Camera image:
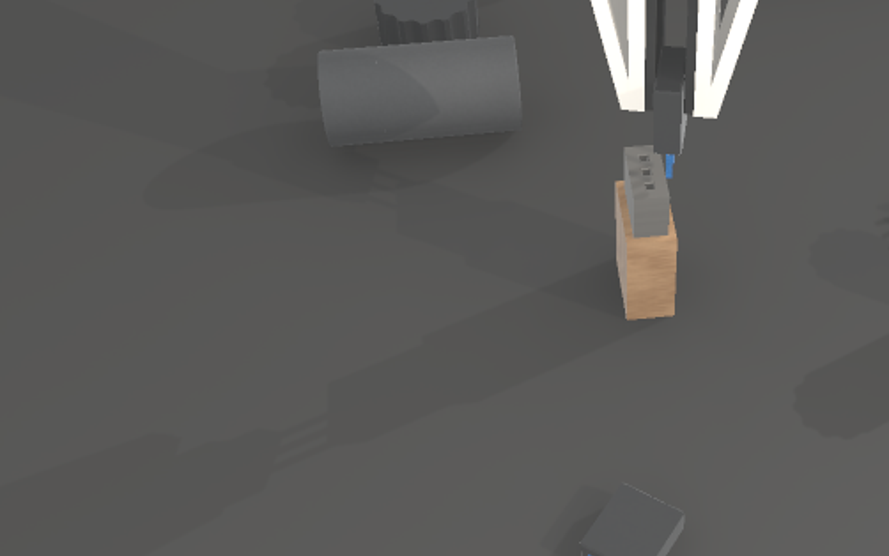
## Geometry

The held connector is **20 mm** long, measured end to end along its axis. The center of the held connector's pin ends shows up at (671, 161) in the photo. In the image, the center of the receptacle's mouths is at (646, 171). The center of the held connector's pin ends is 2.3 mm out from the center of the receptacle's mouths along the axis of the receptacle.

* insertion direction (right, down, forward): [-0.02, 0.66, 0.75]
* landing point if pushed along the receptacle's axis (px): (671, 171)
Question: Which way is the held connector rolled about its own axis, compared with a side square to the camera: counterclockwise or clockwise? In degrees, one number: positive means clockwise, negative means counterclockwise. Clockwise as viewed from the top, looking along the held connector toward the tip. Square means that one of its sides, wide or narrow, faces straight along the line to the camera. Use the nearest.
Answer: 6
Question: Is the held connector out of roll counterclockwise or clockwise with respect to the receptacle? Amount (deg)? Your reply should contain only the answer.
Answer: 15 degrees clockwise
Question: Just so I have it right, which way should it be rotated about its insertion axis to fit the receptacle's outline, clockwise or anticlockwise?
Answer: Anticlockwise
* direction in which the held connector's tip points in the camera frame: [0.01, 0.65, 0.76]
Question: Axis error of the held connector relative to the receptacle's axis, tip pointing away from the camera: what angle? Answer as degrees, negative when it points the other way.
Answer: 1
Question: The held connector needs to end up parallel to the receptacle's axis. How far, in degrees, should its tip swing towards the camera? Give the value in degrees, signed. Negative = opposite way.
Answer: 1
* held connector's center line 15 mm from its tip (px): (671, 93)
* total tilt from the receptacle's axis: 2 degrees
